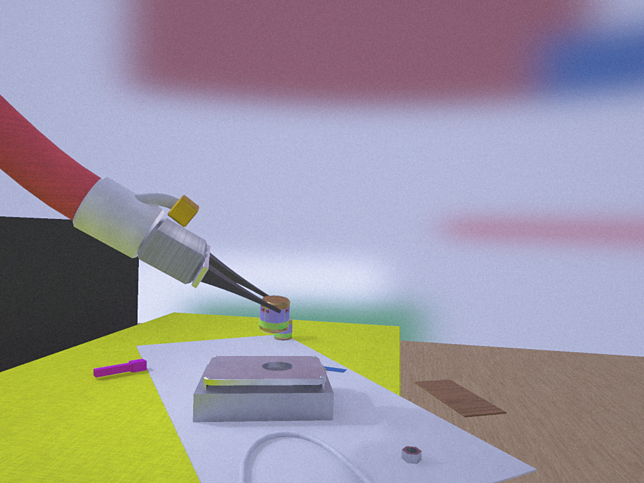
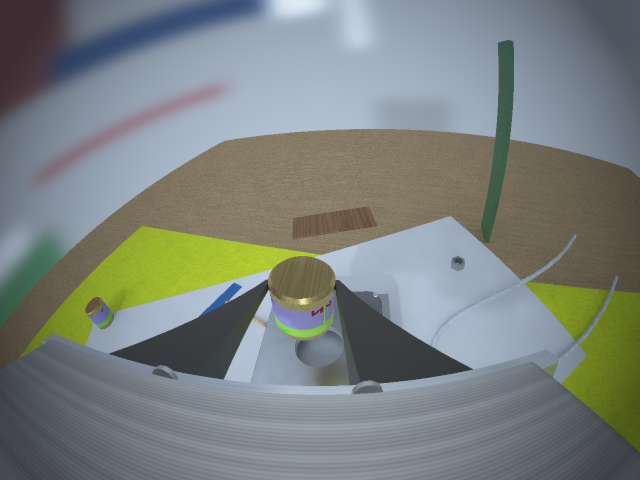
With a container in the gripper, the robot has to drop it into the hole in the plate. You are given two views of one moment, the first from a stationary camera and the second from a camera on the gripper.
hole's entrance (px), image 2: [319, 345]
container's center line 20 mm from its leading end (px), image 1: [274, 312]
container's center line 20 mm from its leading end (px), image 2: [302, 297]
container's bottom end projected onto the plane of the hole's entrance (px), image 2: [316, 351]
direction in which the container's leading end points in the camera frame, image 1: [-0.07, 0.98, 0.17]

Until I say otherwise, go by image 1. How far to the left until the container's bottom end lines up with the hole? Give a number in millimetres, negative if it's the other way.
-6

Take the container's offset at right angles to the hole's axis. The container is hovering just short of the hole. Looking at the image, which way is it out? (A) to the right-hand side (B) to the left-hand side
B

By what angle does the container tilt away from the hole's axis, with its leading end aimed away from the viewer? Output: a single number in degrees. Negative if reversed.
9
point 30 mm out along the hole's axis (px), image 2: [312, 324]
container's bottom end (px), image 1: [273, 328]

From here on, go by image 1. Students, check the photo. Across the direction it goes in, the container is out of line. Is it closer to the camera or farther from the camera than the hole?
Farther
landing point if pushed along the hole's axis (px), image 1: [272, 365]
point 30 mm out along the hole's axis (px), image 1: [278, 341]
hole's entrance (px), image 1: [277, 366]
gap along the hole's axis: 46 mm
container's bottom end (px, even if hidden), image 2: [304, 317]

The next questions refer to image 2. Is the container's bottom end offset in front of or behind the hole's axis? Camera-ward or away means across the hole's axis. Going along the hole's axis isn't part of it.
in front

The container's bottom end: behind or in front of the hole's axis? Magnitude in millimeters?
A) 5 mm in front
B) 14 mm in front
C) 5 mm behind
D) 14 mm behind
A
